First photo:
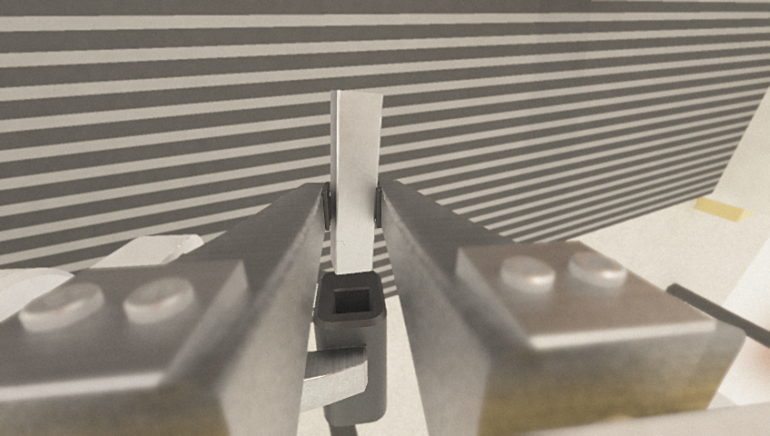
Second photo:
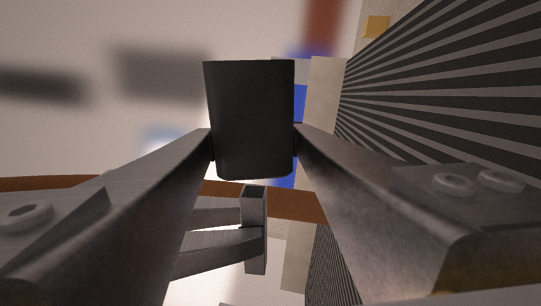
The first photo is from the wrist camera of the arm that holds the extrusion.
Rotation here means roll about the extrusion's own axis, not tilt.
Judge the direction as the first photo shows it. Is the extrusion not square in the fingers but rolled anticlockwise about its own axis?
yes

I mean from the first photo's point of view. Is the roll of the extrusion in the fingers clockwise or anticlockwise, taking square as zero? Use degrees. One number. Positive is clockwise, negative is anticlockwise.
-11

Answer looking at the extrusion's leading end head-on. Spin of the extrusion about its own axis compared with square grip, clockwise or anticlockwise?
clockwise
